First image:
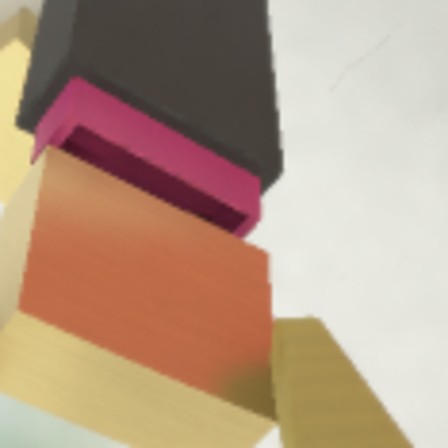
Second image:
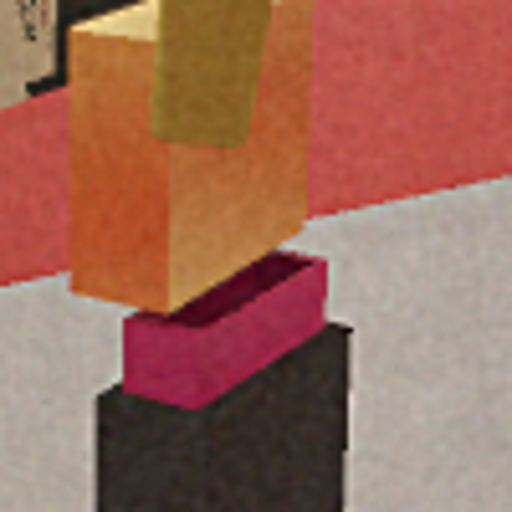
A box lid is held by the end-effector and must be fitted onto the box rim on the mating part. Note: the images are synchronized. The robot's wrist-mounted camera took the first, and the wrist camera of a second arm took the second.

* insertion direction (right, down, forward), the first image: [0.05, -0.51, 0.86]
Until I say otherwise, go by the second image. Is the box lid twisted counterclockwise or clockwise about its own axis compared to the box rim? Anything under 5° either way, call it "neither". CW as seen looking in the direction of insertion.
neither
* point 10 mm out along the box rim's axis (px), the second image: (231, 212)
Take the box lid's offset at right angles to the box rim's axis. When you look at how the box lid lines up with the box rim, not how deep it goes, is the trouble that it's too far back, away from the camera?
Yes
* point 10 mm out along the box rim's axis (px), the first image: (144, 237)
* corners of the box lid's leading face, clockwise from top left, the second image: (69, 294), (214, 214), (305, 231), (167, 316)
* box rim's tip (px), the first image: (147, 192)
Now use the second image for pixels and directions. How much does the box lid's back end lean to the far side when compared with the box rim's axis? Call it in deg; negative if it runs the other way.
0.0
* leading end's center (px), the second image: (192, 261)
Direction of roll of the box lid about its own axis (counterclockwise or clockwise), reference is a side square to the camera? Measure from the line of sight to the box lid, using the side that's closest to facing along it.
clockwise
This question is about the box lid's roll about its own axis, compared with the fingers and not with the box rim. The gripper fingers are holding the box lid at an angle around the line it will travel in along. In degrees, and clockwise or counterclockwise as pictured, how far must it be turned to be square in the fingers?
30.2 degrees, counterclockwise
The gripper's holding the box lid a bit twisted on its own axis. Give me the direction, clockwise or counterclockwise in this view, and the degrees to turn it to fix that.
Counterclockwise, 30.2°
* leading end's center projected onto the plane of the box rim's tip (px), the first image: (137, 218)
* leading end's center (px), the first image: (136, 230)
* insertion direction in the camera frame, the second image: [-0.05, 0.94, 0.34]
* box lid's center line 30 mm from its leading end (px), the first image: (125, 384)
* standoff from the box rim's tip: 3 mm
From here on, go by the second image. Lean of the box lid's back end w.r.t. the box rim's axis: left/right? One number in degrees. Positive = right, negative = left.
0.0
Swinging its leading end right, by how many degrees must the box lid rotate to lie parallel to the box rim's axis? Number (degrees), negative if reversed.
0.0
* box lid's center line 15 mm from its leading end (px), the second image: (194, 148)
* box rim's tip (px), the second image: (230, 287)
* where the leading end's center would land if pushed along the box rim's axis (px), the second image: (192, 282)
